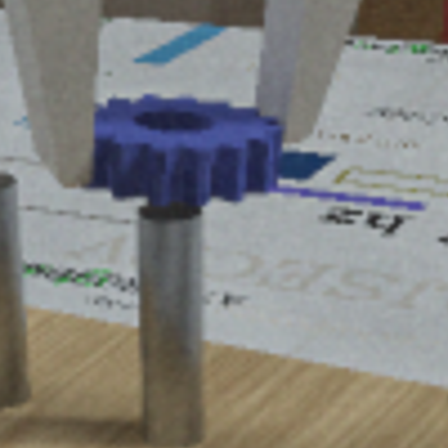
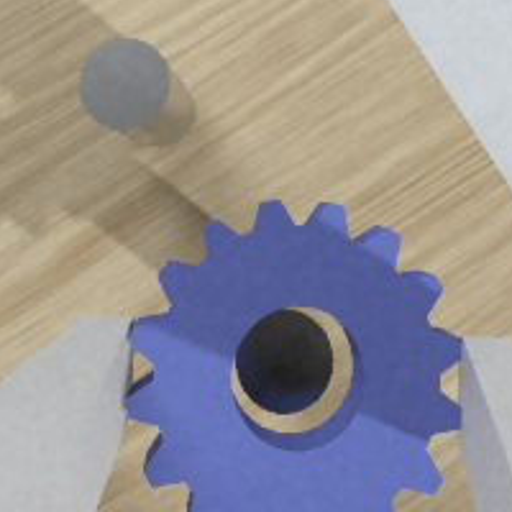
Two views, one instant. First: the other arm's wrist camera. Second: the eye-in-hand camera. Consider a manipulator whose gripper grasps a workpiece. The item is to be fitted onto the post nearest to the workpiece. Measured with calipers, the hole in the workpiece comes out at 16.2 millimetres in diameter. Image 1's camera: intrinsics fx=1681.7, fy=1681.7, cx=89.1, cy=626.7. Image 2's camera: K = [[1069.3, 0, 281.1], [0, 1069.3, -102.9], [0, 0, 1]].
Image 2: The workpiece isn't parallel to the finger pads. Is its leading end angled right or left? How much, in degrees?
left, 6°
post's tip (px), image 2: [284, 361]
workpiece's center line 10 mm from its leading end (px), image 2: [297, 377]
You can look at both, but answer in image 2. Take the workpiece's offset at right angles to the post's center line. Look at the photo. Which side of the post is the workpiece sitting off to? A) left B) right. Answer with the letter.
B
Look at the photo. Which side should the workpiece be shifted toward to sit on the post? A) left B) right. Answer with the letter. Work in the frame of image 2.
A
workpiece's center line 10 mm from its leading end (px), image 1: [174, 123]
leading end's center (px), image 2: [290, 364]
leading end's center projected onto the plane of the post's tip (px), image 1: [172, 209]
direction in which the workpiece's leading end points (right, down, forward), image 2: [-0.08, 0.27, 0.96]
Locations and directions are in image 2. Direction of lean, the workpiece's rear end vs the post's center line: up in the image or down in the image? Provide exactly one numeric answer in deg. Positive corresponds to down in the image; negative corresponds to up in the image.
0
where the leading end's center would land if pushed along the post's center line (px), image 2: [290, 357]
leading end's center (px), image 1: [171, 174]
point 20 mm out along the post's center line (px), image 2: [285, 384]
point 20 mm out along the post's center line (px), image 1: [168, 108]
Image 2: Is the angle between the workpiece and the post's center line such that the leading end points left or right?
left
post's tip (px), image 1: [169, 210]
